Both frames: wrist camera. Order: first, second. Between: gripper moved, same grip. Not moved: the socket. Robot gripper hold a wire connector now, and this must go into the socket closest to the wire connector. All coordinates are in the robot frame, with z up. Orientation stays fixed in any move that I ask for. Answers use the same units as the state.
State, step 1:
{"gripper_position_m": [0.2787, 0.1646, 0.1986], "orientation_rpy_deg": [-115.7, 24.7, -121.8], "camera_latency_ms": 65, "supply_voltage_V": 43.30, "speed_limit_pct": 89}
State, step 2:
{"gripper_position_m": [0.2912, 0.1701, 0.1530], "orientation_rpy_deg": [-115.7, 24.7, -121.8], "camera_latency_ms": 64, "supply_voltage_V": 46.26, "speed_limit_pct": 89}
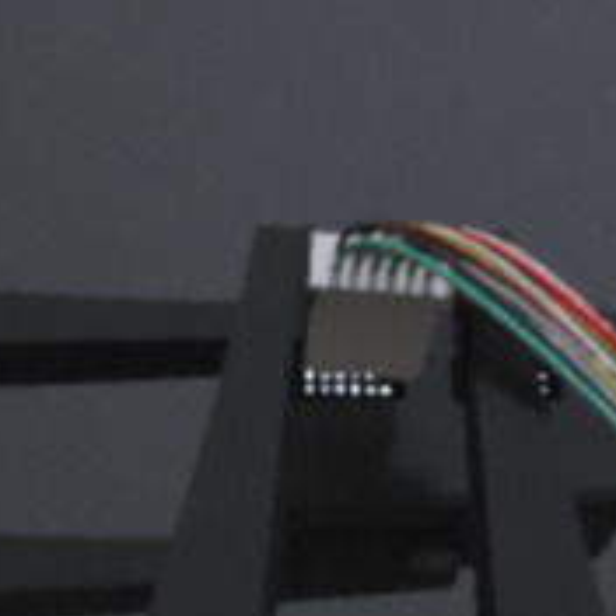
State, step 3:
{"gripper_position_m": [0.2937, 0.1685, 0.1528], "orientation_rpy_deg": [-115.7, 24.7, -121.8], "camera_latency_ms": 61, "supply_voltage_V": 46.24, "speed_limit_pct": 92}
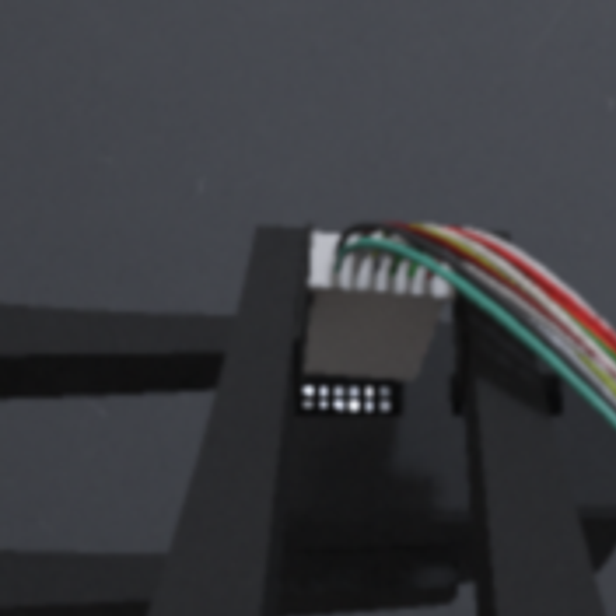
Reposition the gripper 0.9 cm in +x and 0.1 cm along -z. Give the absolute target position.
[0.3027, 0.1685, 0.1518]
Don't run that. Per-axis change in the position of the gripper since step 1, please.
[0.0150, 0.0039, -0.0458]
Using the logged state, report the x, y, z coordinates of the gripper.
[0.2937, 0.1685, 0.1528]
